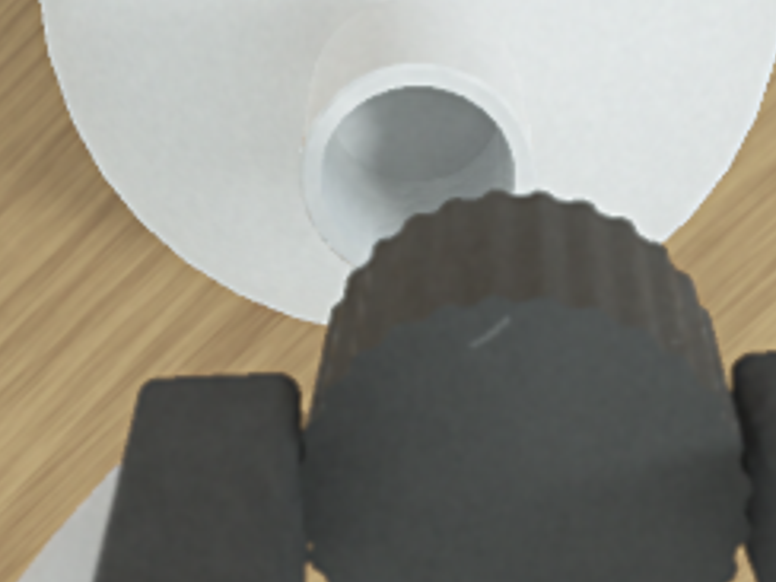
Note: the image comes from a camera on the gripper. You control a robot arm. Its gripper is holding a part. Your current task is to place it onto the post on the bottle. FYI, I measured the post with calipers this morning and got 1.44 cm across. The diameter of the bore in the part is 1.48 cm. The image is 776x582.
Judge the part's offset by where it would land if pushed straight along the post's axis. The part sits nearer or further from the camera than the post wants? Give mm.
Further, 3.9 mm.
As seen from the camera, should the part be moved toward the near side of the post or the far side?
near
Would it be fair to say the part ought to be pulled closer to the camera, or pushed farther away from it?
pulled
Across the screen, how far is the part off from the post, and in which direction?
4.6 mm to the right
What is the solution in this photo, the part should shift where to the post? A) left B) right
A
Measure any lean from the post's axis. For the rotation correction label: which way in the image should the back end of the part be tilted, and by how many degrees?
Right, 4°
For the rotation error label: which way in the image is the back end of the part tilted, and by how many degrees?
Left, 4°
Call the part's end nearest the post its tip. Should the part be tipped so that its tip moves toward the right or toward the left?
Its tip should move toward the left.
